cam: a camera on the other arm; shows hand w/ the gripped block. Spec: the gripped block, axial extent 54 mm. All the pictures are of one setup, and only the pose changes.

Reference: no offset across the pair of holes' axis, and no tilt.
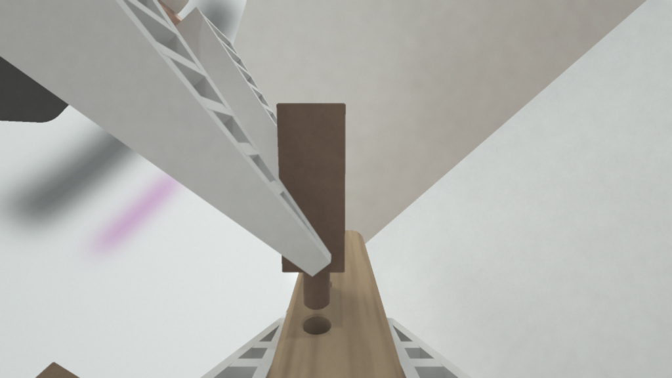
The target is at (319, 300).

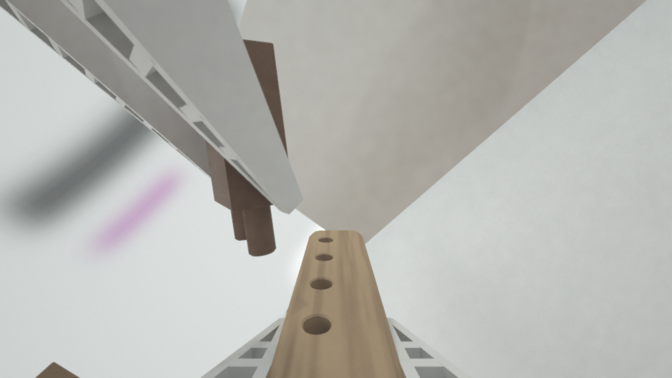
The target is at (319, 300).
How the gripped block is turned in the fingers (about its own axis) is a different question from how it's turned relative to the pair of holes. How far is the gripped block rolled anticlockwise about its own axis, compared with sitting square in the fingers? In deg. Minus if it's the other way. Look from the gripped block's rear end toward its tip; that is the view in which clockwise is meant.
-10
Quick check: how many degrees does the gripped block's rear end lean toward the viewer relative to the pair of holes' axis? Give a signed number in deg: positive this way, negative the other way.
-5
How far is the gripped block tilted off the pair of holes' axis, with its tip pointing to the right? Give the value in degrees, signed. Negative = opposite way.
6

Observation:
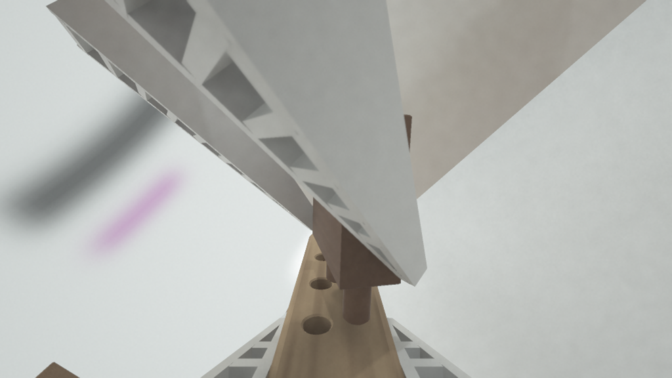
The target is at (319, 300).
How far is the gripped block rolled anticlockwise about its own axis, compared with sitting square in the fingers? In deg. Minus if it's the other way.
-20
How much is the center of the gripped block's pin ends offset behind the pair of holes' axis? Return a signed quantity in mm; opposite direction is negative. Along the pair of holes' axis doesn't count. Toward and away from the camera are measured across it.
-3.6
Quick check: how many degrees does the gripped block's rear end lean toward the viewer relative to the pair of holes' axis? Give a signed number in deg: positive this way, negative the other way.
-1
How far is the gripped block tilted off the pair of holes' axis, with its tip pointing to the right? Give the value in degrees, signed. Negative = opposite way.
-2
